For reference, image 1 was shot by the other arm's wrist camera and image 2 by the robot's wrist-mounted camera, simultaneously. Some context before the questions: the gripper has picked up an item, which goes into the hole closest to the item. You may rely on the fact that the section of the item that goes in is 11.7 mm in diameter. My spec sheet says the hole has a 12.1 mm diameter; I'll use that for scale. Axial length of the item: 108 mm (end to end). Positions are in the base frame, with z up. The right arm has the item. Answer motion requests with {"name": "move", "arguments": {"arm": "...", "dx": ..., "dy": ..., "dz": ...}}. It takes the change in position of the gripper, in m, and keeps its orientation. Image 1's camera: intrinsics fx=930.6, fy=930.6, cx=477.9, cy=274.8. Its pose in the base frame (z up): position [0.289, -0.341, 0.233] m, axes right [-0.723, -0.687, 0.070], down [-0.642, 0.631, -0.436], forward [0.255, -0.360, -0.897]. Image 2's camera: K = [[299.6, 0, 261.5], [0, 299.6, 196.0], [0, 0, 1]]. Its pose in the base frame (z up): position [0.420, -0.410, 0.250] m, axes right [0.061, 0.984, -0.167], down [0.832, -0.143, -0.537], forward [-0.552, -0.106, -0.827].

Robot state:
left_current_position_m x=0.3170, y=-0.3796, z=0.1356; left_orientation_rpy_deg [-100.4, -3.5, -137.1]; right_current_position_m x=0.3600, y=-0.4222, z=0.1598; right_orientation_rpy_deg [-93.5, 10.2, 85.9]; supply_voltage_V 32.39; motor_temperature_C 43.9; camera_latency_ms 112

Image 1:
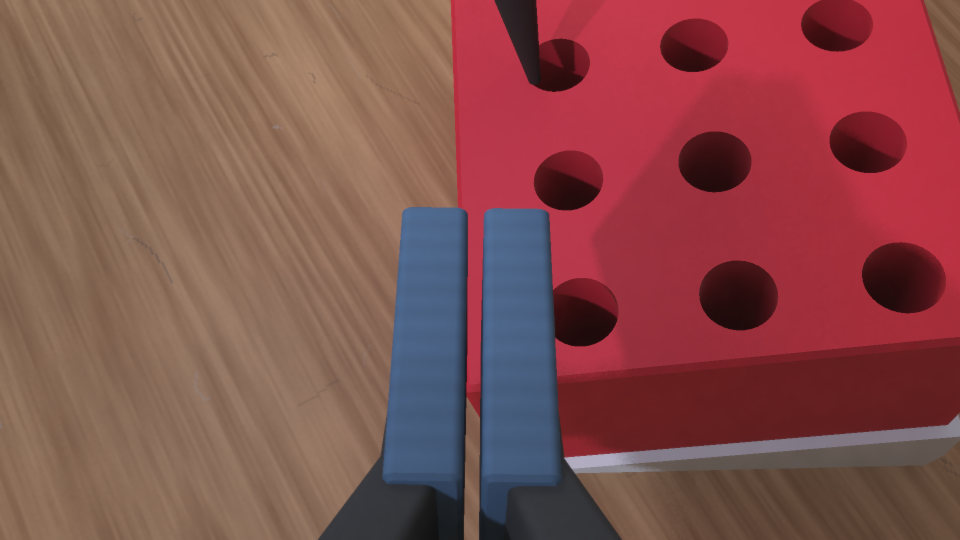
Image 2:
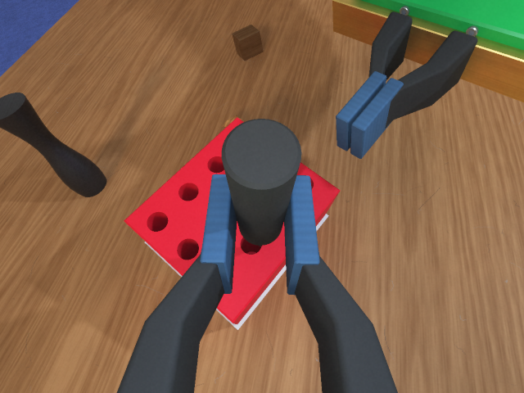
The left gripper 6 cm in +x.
{"name": "move", "arguments": {"arm": "left", "dx": 0.0600, "dy": 0.0000, "dz": 0.0000}}

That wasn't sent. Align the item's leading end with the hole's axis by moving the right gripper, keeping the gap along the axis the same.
{"name": "move", "arguments": {"arm": "right", "dx": -0.0009, "dy": -0.0050, "dz": 0.0011}}
